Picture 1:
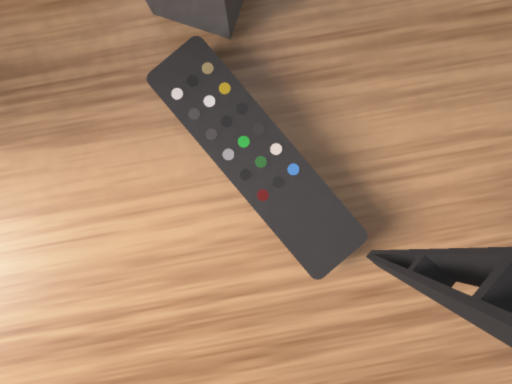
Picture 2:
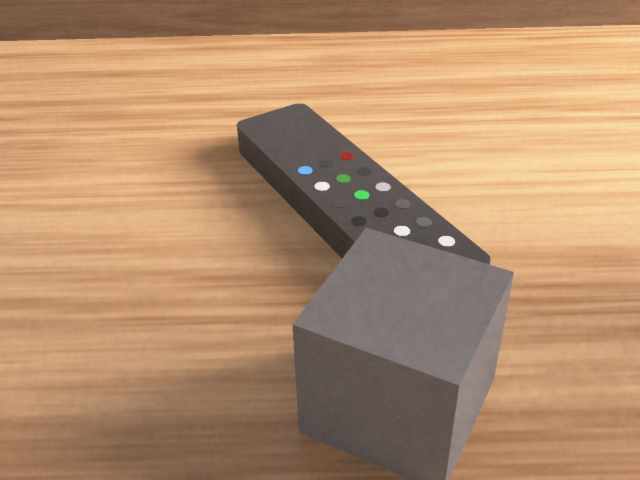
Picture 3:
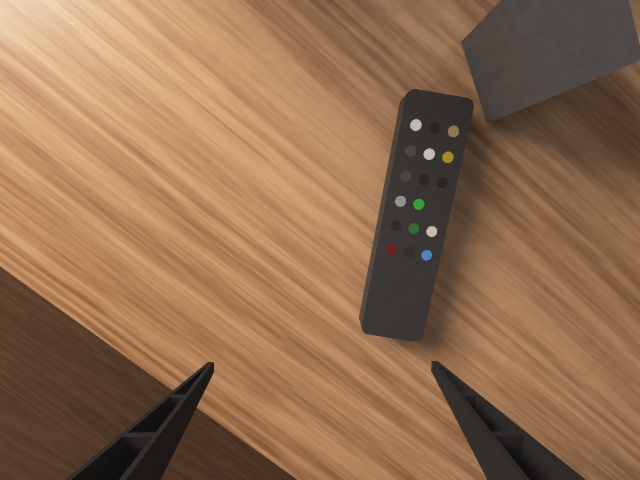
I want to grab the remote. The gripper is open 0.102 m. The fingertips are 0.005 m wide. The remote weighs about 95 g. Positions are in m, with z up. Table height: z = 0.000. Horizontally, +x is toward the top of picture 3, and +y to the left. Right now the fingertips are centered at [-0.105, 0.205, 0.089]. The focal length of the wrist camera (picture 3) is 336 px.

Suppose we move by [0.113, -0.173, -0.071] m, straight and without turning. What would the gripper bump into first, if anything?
Nothing

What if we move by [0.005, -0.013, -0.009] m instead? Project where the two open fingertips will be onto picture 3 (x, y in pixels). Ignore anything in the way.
[245, 347] and [452, 345]

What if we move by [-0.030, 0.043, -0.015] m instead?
[144, 405] and [337, 404]

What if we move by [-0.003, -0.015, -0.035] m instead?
[258, 341] and [436, 340]

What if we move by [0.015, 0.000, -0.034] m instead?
[231, 310] and [413, 309]

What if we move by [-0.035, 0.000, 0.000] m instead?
[217, 434] and [427, 434]

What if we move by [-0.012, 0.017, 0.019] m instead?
[161, 417] and [404, 416]

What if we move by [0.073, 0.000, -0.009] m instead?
[212, 210] and [433, 208]

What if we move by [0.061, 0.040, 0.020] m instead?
[86, 247] and [351, 245]
